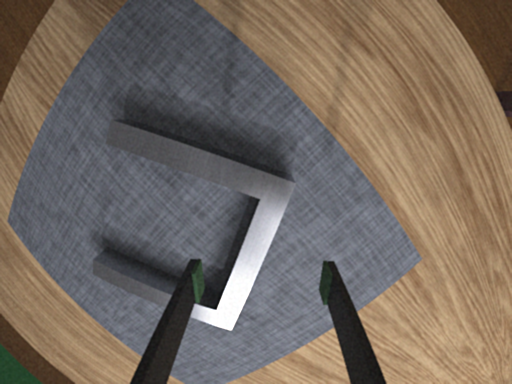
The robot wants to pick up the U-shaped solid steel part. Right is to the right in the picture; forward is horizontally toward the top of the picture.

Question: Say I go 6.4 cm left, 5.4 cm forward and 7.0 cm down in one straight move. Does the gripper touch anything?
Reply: Yes
